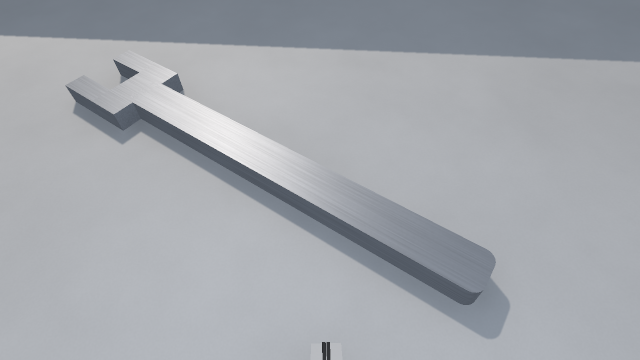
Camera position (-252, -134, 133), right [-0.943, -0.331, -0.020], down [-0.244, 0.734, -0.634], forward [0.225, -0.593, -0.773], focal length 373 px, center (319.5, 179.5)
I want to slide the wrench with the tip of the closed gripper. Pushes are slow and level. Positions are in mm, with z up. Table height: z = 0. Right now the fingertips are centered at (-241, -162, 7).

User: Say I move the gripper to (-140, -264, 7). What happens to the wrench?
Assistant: It slides along with almost no turn.

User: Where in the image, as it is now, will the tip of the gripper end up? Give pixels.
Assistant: (209, 99)
